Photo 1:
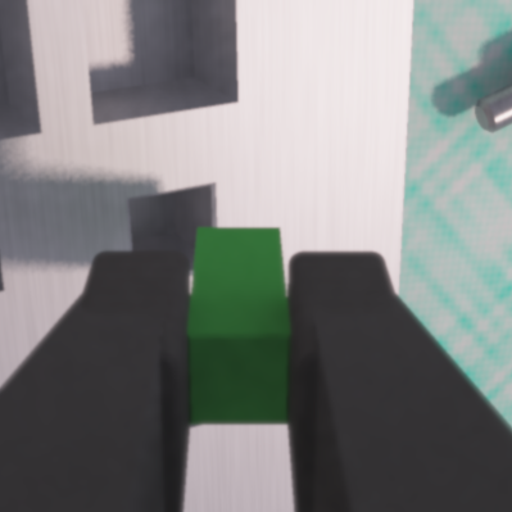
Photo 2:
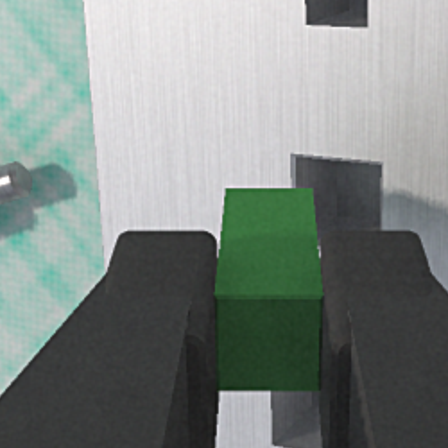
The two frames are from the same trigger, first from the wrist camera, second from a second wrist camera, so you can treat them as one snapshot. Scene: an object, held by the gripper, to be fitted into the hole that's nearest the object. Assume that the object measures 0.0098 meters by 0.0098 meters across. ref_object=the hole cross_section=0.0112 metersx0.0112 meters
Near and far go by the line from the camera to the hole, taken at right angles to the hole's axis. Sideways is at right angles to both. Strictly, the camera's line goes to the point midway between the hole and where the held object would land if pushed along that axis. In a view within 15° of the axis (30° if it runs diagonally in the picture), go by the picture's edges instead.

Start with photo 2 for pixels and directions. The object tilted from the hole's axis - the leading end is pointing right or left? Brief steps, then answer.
Leading end at [268, 228]
30 mm back along its center line: [268, 340]
If it were straight, that would be at [131, 316]
The difference has a component of 124.1 px right
At about 9.57 px/mm, that's 124.1 / 9.57 = 13.0 mm
Its rear end leans asin(13.0 / 30) = 26° that way, so its leading end points left
Answer: Left
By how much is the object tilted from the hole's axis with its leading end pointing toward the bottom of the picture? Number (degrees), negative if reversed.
-2
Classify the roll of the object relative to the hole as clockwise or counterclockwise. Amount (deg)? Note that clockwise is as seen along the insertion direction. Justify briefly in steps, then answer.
Across its leading end, its midline runs from [226, 228] to [311, 228]
Matched to the hole, that would run from [226, 229] to [311, 226]
So it's rolled about 2° clockwise
Answer: Clockwise, 2°
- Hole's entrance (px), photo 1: [174, 235]
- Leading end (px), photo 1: [238, 265]
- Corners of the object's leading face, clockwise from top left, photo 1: [197, 226], [280, 226], [278, 302], [198, 302]
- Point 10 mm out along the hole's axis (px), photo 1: [206, 263]
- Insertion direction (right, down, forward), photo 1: [-0.43, -0.43, 0.79]
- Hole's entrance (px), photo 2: [336, 206]
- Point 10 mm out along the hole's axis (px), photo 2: [302, 229]
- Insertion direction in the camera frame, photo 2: [0.43, -0.37, 0.82]
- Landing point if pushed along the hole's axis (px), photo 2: [310, 201]
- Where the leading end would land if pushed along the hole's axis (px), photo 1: [199, 232]
